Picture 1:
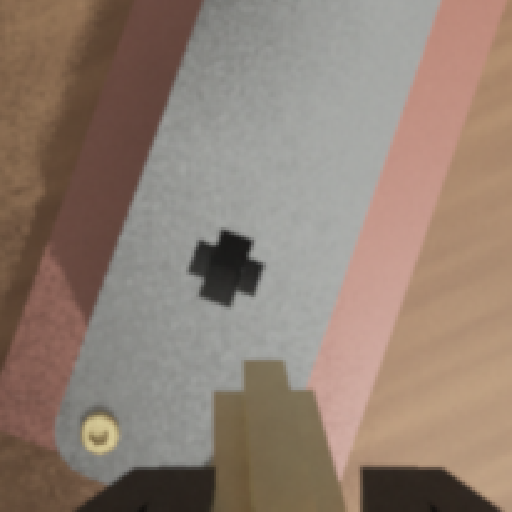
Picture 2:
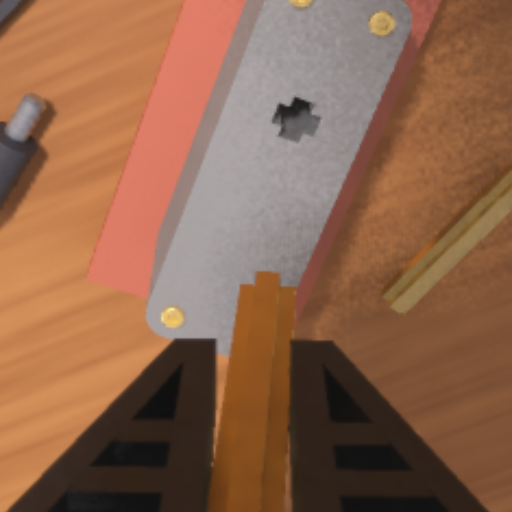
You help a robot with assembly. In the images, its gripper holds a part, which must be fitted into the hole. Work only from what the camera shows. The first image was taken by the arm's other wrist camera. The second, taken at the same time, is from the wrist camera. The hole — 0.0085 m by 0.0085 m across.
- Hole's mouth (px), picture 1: (226, 268)
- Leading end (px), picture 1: (263, 410)
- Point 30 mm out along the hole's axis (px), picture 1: (202, 343)
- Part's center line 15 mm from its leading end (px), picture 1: (273, 486)
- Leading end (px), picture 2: (268, 294)
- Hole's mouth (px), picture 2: (296, 120)
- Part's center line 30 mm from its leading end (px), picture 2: (252, 450)
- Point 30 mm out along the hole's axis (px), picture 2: (307, 189)
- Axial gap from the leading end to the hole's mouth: 57 mm
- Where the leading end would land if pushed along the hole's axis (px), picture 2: (258, 134)
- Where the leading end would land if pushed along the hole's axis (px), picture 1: (284, 243)

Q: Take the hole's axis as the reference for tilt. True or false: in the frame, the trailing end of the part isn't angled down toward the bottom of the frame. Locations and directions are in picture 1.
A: True

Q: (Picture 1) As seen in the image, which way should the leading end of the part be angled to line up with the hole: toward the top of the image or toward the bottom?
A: top

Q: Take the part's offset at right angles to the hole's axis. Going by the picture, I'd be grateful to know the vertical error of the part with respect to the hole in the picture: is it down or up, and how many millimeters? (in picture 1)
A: Up, 3 mm

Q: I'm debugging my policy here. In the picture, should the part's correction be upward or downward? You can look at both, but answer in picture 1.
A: Downward

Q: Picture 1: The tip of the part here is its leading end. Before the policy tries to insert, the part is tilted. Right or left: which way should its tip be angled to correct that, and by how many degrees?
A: Right, 5 degrees

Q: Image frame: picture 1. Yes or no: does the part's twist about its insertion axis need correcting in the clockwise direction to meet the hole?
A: Yes
